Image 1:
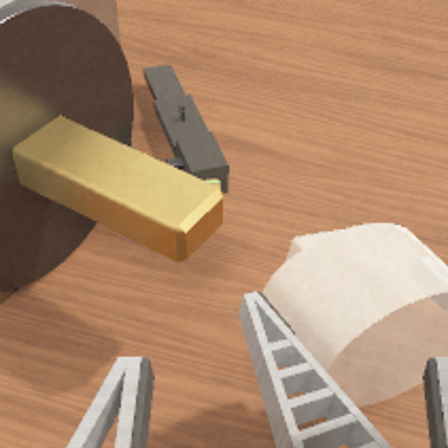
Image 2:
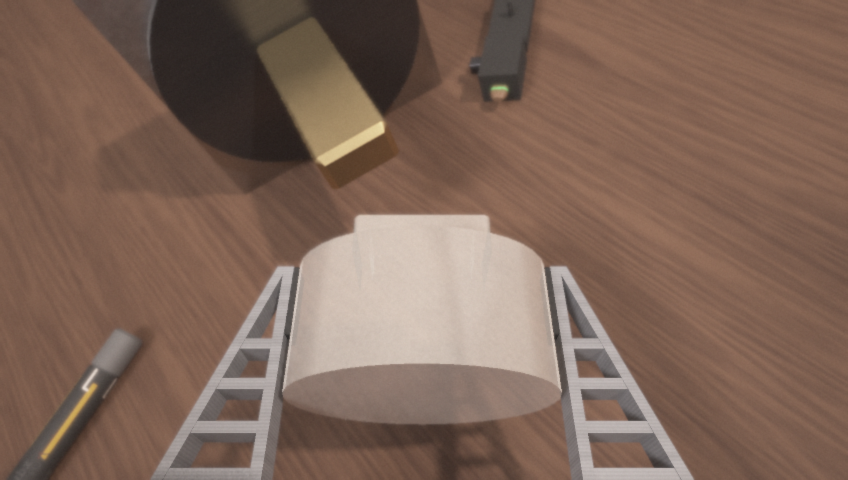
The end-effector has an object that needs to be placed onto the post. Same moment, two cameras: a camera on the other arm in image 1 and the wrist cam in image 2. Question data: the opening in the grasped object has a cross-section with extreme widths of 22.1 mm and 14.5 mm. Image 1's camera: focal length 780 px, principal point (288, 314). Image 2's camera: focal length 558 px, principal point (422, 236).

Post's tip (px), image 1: (205, 227)
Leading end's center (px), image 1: (324, 261)
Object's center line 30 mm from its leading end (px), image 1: (395, 336)
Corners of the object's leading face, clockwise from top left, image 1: (292, 236), (377, 222), (352, 283), (271, 300)
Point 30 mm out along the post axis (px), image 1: (297, 271)
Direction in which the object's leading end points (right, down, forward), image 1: [-0.54, -0.64, 0.55]
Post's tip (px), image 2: (361, 161)
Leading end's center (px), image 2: (422, 241)
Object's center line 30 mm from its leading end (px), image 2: (422, 371)
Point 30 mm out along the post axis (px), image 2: (407, 238)
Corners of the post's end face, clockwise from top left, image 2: (325, 165), (384, 132), (395, 156), (339, 188)
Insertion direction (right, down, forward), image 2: [-0.43, -0.69, 0.58]
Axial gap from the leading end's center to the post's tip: 36.7 mm
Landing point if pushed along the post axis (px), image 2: (361, 143)
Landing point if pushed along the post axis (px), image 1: (209, 208)
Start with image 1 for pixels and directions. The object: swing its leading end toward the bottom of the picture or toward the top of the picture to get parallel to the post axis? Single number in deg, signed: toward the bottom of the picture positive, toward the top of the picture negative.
+18
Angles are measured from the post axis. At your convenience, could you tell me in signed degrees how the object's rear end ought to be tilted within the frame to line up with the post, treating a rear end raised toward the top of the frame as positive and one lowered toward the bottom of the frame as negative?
+18°
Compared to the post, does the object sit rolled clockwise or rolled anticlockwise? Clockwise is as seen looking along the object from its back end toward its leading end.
Clockwise
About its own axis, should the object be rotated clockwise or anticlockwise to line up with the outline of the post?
Anticlockwise
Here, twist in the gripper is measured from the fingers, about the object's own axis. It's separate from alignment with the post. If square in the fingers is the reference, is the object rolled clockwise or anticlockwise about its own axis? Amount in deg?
0 deg
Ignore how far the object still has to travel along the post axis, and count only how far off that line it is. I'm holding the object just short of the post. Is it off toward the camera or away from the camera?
It's off toward the camera.
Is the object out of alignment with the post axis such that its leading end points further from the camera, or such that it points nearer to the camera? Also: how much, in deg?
Further, 19 deg
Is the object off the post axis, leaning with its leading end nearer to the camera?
No
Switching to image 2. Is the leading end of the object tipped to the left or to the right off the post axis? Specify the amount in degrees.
Right, 26 deg
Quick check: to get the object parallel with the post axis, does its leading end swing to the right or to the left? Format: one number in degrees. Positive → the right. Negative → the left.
-26
